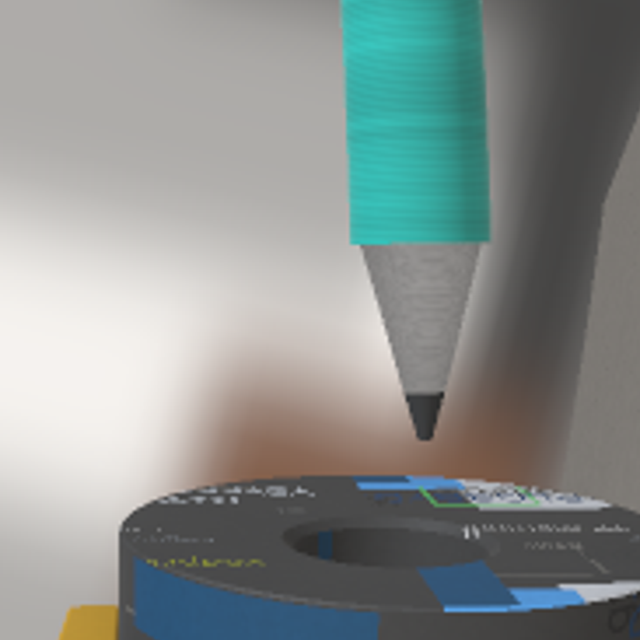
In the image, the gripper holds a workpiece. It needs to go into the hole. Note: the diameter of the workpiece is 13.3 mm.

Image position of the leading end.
(425, 439)
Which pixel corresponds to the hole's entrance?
(391, 540)
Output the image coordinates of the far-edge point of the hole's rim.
(393, 518)
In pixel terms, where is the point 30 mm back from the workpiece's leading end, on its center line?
(416, 119)
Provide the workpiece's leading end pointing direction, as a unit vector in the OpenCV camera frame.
[0.04, 0.99, 0.12]
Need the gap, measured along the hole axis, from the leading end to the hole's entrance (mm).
10.8 mm
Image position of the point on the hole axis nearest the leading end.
(395, 432)
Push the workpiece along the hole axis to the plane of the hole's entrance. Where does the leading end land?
(419, 551)
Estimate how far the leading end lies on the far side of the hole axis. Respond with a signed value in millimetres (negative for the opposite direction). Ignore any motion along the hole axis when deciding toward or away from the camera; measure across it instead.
-4.0
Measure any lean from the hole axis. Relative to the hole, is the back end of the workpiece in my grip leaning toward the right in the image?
No
